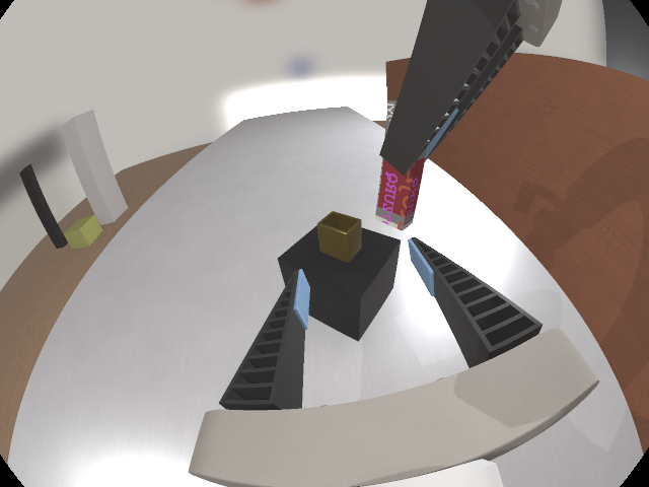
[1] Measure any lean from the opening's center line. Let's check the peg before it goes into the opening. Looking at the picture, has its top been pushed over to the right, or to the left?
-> Right
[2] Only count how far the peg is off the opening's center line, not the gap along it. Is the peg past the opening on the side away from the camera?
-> No
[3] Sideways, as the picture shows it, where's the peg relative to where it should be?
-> Too far right
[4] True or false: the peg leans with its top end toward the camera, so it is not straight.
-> False
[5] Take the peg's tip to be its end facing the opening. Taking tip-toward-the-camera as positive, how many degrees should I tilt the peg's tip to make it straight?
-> -5 degrees
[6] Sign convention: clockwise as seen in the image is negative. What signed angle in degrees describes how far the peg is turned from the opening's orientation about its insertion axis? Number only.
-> -9
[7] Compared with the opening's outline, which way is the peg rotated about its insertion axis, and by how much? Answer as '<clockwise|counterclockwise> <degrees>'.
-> clockwise 9
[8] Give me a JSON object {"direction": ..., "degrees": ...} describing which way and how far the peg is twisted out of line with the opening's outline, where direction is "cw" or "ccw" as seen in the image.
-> {"direction": "cw", "degrees": 9}
